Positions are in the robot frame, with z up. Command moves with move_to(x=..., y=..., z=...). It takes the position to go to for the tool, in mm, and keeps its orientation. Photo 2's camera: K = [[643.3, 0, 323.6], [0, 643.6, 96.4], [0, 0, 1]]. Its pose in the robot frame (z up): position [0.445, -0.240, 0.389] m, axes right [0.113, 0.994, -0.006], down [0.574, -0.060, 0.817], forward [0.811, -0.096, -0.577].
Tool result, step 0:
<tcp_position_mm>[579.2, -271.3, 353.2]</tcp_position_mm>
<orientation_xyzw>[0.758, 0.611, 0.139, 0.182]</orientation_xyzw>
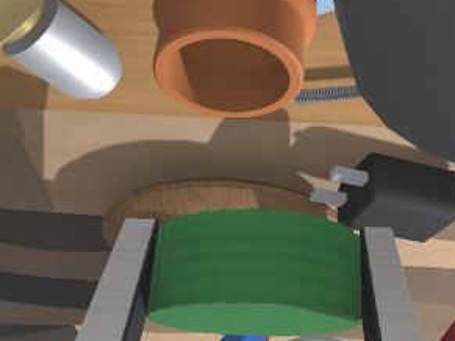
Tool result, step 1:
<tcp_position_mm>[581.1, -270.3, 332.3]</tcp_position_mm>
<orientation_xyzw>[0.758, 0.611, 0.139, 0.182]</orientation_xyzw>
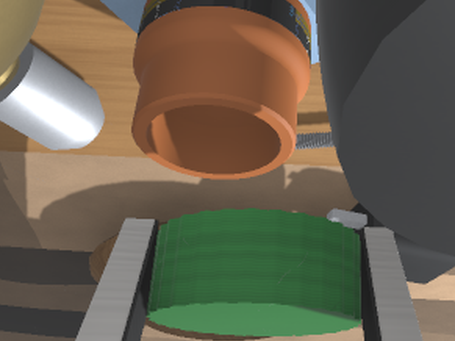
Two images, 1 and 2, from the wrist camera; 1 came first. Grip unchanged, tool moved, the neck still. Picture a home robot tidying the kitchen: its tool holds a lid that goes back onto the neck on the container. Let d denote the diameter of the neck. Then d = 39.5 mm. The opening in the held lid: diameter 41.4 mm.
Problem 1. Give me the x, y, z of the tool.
[581.1, -270.3, 332.3]

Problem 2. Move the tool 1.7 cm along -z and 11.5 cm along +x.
move_to(x=696.1, y=-270.3, z=315.3)

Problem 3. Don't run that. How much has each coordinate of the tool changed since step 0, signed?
[1.9, 1.0, -20.9]
